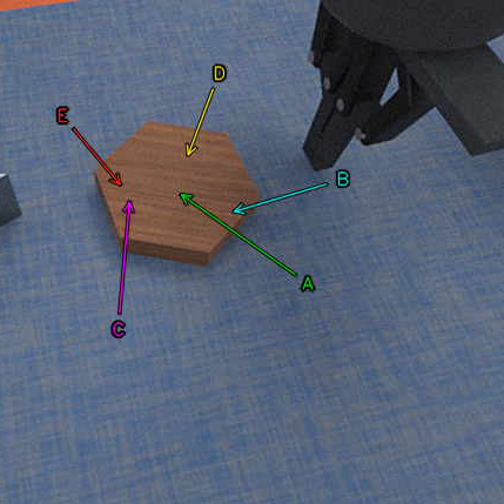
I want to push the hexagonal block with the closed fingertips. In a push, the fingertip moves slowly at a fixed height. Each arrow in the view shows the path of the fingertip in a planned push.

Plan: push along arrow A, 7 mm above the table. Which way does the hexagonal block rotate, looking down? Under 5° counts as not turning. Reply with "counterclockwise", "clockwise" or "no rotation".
no rotation
